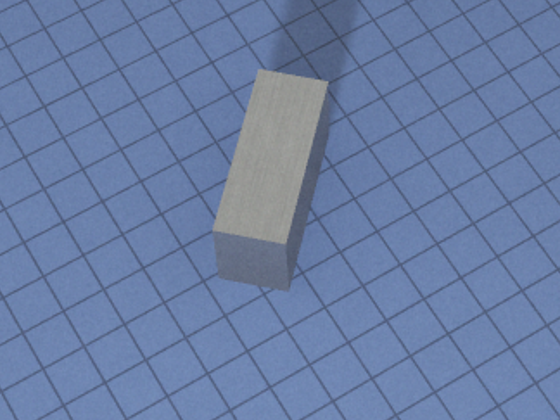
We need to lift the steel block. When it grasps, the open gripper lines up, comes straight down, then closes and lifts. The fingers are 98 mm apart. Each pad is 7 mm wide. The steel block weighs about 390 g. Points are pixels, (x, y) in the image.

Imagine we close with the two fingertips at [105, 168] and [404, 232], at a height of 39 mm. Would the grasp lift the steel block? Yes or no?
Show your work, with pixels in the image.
Way in: clear.
Between the pads: nothing. They close 4 mm short of it.
Answer: No
